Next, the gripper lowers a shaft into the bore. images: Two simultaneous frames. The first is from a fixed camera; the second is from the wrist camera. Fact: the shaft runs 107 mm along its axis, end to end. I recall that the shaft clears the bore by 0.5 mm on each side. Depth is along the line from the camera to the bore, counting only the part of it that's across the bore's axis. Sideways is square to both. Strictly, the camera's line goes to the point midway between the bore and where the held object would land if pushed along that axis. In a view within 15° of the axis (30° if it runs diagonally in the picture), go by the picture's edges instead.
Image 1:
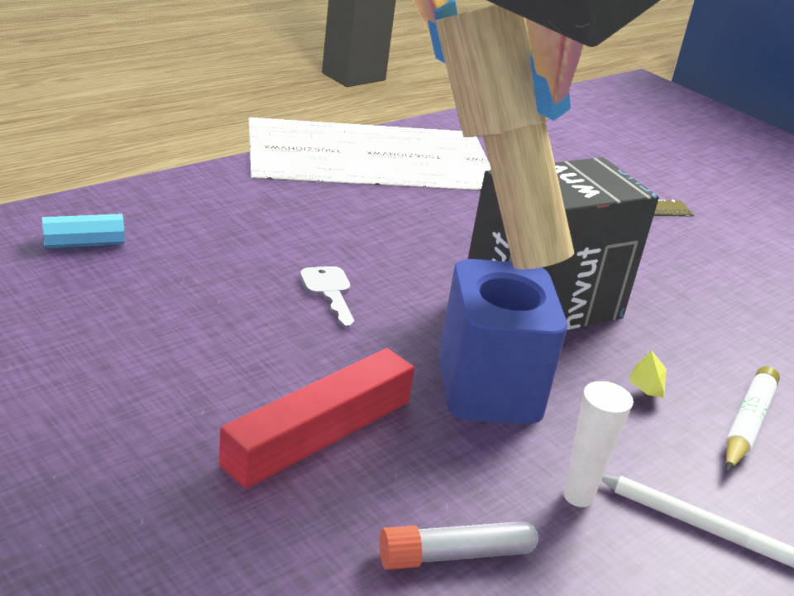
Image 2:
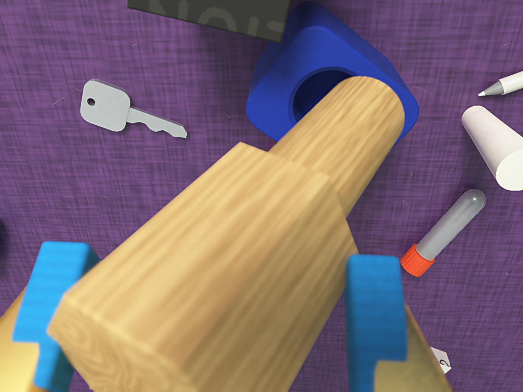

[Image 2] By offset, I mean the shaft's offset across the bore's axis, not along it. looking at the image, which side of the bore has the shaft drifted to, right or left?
right

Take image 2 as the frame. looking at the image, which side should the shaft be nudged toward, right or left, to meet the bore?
left

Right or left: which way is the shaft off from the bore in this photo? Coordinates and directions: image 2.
It's off to the right.

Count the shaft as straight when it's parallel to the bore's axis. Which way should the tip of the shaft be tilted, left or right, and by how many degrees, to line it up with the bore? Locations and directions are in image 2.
Left, 28 degrees

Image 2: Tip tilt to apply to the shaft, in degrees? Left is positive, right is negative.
+28°

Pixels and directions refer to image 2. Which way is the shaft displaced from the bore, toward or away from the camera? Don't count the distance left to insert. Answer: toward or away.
toward

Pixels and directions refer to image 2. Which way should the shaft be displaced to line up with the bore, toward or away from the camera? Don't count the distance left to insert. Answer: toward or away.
away
